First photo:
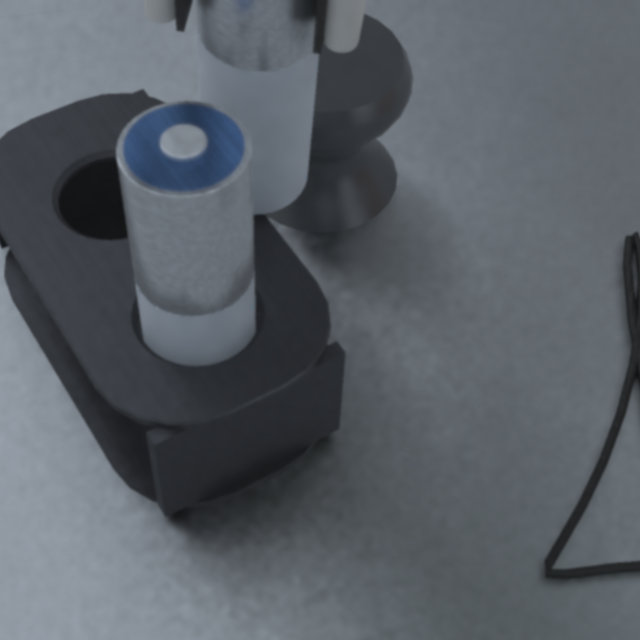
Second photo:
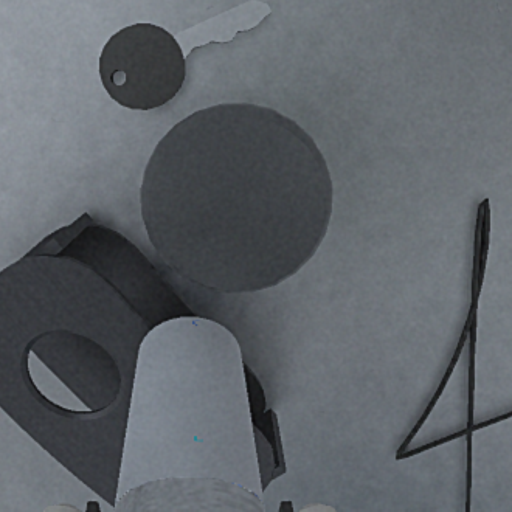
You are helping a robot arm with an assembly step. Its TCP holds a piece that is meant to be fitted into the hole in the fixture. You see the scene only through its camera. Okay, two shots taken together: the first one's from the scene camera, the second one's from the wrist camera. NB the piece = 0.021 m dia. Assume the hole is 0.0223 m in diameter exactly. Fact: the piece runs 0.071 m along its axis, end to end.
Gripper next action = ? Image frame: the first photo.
Swing the piece's back end 8° to the far side, pivoting on its leading end. Move the piece 27.9 mm left and 0.9 mm to the near side. Then slide it straight in.
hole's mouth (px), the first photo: [114, 193]
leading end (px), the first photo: [254, 171]
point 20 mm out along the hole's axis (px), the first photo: [102, 117]
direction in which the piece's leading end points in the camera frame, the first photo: [-0.03, 0.44, 0.90]
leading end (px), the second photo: [189, 357]
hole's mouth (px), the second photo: [71, 377]
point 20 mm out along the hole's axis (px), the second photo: [43, 429]
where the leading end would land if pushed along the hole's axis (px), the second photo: [190, 352]
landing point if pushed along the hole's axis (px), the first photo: [254, 179]
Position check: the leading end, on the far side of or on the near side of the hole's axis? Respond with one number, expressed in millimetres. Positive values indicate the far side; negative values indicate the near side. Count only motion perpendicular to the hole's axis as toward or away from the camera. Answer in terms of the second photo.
-16.4
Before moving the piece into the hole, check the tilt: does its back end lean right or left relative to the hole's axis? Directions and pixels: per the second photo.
right
